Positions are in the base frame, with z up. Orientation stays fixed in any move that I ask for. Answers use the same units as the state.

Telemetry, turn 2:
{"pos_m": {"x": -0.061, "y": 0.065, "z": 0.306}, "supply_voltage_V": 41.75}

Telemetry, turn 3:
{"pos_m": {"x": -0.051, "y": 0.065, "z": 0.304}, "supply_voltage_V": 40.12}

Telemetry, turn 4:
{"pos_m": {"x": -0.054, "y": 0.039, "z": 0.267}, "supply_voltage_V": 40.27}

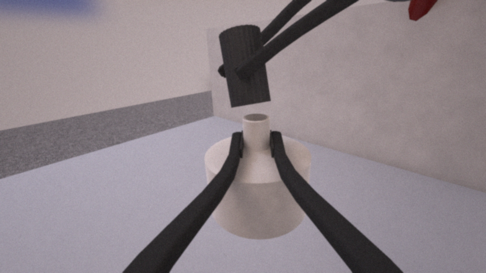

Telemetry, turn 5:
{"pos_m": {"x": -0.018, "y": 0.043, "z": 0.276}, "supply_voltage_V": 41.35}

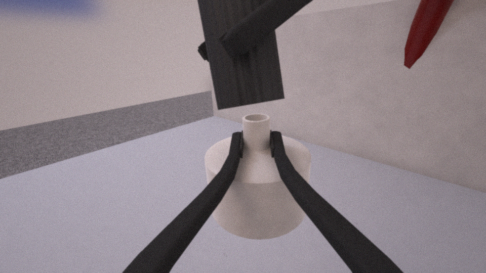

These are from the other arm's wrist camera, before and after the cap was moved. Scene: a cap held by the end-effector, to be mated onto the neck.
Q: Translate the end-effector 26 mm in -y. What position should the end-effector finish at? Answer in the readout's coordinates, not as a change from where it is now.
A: {"x": -0.018, "y": 0.017, "z": 0.276}
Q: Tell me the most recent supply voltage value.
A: 41.35 V
